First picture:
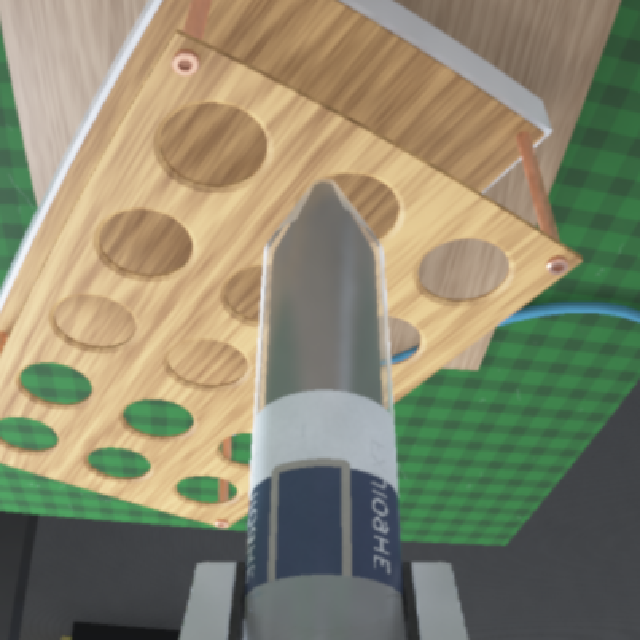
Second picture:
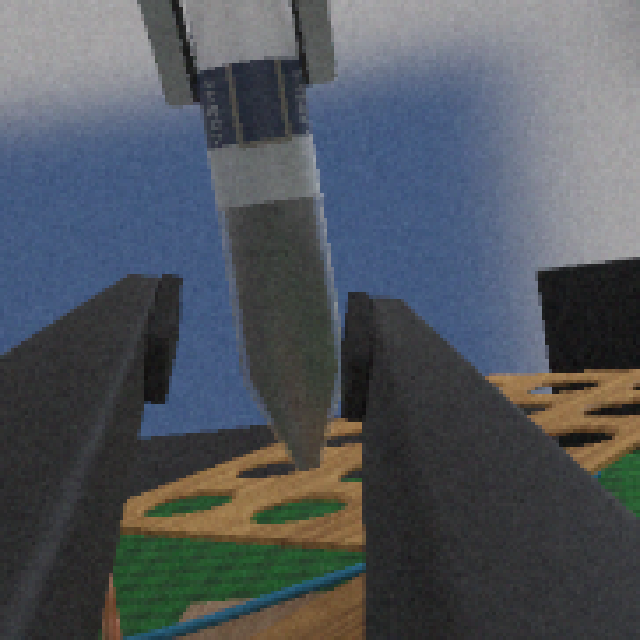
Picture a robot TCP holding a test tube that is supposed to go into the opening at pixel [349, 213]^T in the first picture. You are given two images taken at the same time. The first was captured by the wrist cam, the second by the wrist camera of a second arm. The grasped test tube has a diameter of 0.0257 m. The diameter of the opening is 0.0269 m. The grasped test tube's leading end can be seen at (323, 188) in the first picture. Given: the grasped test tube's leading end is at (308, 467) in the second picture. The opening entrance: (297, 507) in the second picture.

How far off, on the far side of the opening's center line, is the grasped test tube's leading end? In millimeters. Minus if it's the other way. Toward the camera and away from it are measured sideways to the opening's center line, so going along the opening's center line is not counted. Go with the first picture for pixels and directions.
-21.9
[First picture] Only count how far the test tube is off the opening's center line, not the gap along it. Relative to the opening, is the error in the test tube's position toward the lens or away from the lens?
Toward the lens
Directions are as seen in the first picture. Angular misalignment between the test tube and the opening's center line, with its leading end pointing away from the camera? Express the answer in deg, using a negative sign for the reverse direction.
0
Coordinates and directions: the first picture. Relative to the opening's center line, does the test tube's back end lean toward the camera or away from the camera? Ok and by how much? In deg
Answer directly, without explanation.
0 degrees
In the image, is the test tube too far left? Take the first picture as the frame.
Yes
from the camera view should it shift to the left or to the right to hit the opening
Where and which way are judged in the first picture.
to the right
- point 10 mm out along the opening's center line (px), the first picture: (349, 240)
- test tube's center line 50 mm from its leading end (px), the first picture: (323, 360)
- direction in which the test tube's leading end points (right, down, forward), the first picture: [0.00, -0.85, 0.53]
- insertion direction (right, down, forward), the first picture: [0.00, -0.85, 0.53]
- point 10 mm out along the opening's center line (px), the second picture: (291, 470)
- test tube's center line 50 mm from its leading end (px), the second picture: (278, 267)
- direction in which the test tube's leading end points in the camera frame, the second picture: [0.15, 0.99, 0.06]
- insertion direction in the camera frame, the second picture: [0.15, 0.99, 0.06]
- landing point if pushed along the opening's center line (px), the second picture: (317, 526)
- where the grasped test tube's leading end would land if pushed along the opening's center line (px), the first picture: (323, 149)
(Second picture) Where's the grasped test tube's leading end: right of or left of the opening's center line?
right
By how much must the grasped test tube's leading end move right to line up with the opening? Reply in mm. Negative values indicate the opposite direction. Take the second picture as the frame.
-4.4
